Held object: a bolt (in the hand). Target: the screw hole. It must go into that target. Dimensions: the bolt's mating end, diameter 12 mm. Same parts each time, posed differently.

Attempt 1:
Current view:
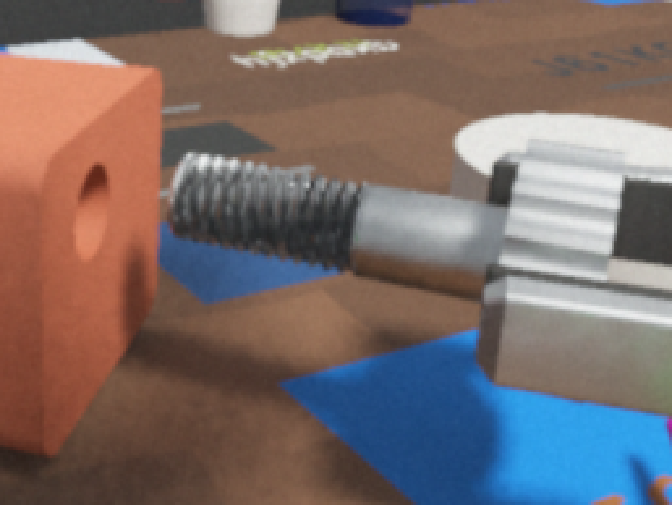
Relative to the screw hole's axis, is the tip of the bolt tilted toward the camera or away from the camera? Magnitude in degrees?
Away, 6.5 deg

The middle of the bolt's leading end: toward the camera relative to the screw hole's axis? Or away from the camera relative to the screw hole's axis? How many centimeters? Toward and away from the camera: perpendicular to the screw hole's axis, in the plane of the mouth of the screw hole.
Away, 1.07 cm

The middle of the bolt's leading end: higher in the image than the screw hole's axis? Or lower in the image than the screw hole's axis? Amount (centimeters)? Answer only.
Higher, 0.37 cm

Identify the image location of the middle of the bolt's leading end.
(183, 195)

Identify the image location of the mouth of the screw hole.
(92, 211)

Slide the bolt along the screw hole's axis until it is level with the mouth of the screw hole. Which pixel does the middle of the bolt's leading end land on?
(121, 186)

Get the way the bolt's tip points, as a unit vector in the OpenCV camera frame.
[-0.90, -0.15, 0.42]

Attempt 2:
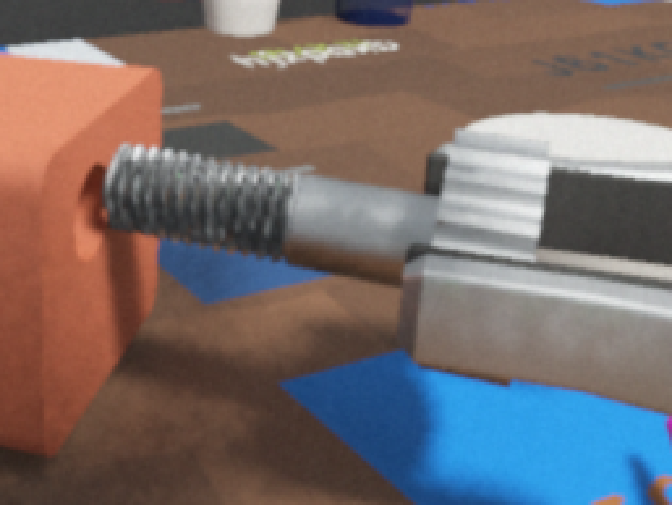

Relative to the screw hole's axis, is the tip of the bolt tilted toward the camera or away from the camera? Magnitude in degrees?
Away, 2.3 deg

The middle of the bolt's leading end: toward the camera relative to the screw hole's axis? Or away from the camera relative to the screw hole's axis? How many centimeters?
Away, 0.72 cm

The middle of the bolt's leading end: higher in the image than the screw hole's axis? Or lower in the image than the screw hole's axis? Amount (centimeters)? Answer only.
Higher, 0.37 cm

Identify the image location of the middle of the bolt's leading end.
(117, 185)

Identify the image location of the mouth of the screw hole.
(92, 211)

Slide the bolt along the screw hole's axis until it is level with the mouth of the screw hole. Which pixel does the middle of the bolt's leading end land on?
(114, 185)

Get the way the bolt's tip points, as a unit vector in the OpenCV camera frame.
[-0.92, -0.16, 0.35]

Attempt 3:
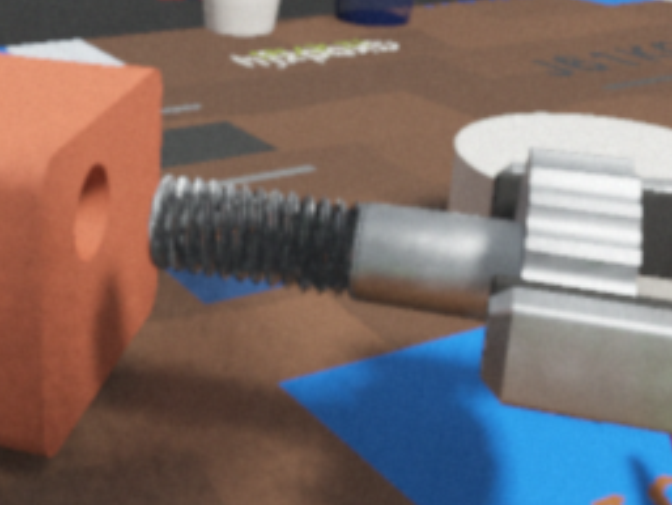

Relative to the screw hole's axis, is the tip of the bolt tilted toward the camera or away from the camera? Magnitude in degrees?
0.0 deg

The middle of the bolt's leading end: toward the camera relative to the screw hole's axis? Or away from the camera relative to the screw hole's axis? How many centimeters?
0.00 cm

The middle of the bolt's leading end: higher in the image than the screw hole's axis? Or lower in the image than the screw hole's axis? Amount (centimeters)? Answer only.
0.00 cm

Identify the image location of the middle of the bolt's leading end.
(160, 221)

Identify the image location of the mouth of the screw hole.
(92, 211)

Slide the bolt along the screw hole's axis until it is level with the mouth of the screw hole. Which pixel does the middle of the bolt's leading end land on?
(92, 211)

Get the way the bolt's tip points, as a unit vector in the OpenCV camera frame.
[-0.94, -0.11, 0.31]

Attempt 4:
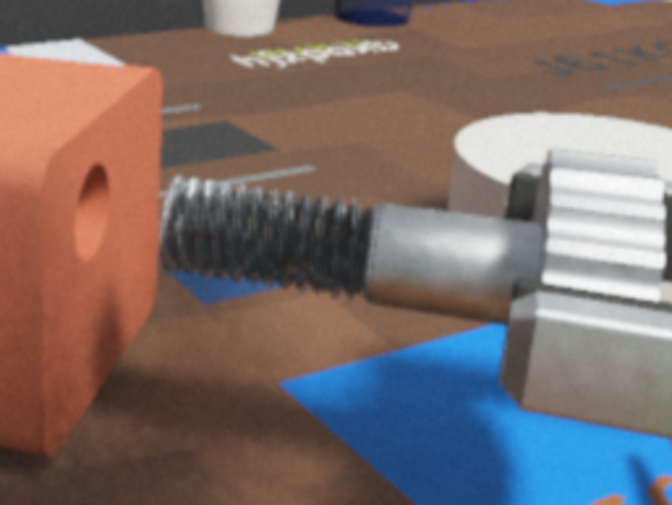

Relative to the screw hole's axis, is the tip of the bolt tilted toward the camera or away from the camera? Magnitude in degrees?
0.0 deg

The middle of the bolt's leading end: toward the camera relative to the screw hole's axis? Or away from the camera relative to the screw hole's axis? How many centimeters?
Toward, 0.17 cm

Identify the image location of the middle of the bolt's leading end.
(170, 223)

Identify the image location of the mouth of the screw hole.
(92, 211)

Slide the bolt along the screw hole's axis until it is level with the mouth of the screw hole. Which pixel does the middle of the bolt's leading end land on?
(88, 210)

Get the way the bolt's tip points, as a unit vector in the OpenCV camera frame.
[-0.94, -0.11, 0.31]
